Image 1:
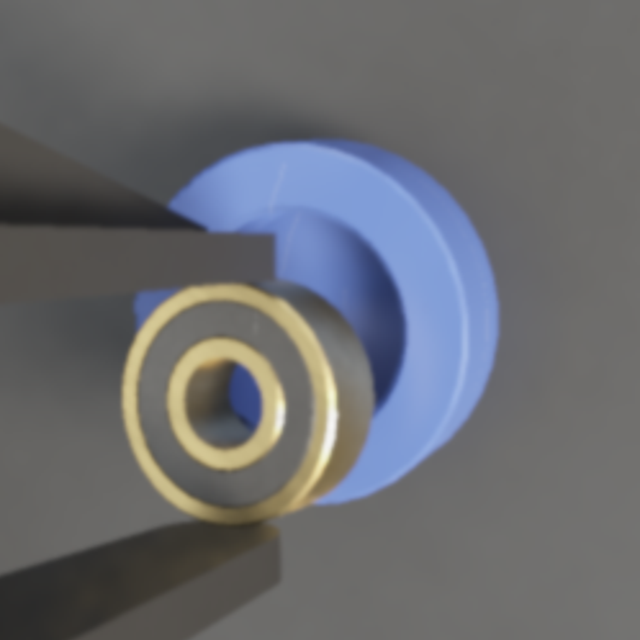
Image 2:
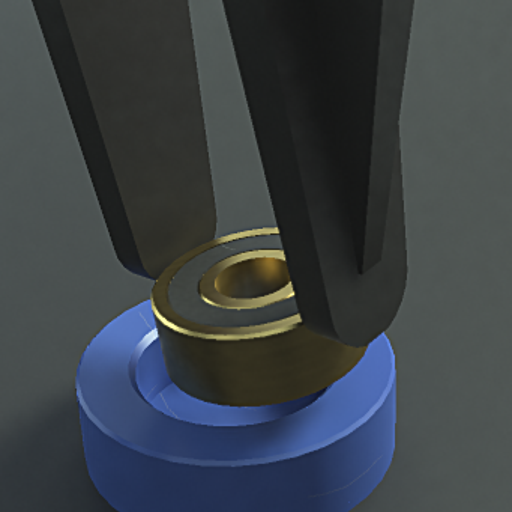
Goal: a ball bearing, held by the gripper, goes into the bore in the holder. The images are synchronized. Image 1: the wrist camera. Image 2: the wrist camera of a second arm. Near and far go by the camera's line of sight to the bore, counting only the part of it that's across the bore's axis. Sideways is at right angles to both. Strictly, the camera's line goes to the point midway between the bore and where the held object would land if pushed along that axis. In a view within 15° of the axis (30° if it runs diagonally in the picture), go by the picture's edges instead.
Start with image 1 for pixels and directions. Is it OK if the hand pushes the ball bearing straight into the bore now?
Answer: No. Swing the ball bearing's back end 6° toward the bottom of the picture, pivoting on its leading end. Move the ball bearing 5 mm toward the top of the picture and 3 mm to the near side. Then guide it straight in.
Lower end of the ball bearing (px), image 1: [268, 393]
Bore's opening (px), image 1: [292, 326]
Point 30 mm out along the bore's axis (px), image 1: [134, 388]
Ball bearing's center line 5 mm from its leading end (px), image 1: [241, 399]
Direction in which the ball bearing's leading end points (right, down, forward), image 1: [0.44, -0.02, 0.90]
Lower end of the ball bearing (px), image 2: [266, 343]
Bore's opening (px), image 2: [234, 360]
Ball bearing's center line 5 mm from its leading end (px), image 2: [259, 304]
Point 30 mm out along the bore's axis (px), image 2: [218, 115]
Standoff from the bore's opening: 5 mm
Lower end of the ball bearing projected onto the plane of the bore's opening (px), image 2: [268, 381]
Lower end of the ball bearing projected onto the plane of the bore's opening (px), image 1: [289, 383]
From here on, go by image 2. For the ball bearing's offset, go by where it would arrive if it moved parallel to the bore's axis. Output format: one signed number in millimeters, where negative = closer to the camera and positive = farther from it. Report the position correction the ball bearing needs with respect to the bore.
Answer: 4
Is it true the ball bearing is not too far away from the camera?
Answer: Yes
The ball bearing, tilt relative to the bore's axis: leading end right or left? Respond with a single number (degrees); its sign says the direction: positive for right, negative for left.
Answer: 7
